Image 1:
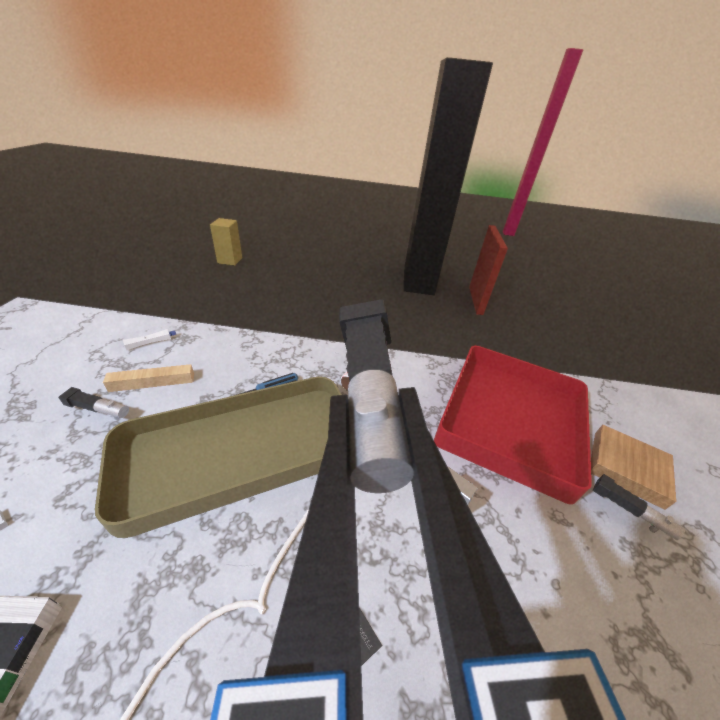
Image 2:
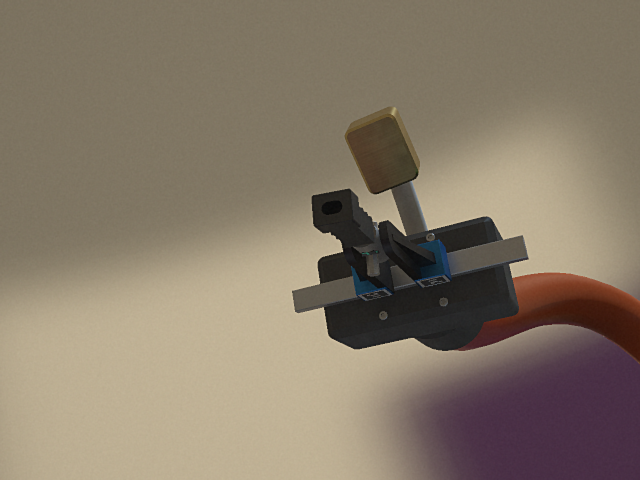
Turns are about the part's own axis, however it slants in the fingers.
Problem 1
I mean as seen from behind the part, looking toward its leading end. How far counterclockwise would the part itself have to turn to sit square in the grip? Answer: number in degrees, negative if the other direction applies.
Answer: -5
